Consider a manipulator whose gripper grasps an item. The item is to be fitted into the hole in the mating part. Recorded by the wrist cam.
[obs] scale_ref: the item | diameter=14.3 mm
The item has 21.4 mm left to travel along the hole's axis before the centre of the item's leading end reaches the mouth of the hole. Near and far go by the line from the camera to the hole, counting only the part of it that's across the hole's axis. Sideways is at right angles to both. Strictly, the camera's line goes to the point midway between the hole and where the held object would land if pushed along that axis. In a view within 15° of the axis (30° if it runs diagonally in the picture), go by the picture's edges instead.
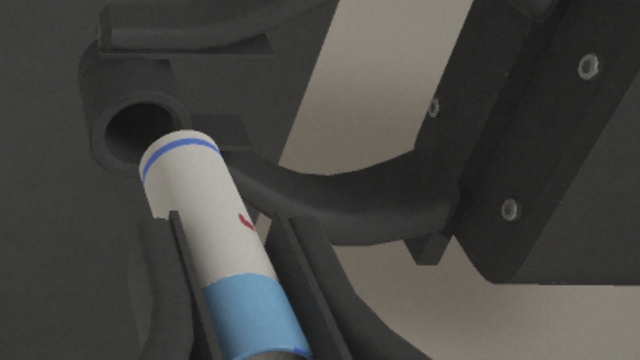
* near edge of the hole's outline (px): (131, 108)
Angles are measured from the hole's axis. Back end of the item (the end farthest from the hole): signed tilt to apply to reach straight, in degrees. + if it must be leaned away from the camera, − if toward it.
-3°
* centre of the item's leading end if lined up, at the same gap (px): (158, 199)
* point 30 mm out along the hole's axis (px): (166, 228)
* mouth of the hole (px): (140, 137)
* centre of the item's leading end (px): (178, 162)
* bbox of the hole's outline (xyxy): [105, 106, 176, 167]
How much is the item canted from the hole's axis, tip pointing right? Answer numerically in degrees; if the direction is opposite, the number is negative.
-2
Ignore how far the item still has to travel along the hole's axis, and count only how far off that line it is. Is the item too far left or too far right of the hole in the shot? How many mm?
Right, 5.4 mm
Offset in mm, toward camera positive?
6.8 mm
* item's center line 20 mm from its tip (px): (207, 235)
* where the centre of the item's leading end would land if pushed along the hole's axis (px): (158, 101)
